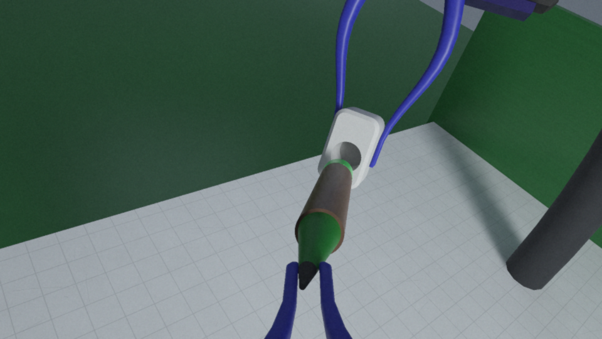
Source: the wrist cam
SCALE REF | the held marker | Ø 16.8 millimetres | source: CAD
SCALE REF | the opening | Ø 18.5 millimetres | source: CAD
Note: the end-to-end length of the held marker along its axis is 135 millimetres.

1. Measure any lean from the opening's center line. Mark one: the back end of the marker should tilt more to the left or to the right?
left

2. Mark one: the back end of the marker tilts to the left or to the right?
right

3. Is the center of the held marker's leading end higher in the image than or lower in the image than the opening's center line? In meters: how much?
Lower, 0.006 m

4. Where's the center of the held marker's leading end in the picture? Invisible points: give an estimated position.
(337, 173)

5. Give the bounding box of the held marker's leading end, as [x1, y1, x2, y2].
[324, 160, 351, 186]

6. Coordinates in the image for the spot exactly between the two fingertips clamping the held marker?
(308, 266)

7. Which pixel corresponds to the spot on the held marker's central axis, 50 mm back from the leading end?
(330, 196)

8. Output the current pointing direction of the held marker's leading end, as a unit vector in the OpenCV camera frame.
[0.13, -0.19, 0.97]

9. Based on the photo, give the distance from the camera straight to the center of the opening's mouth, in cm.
24.9 cm

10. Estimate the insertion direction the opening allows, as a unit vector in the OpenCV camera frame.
[0.31, -0.18, 0.93]

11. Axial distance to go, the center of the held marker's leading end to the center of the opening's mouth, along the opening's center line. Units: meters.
0.017 m
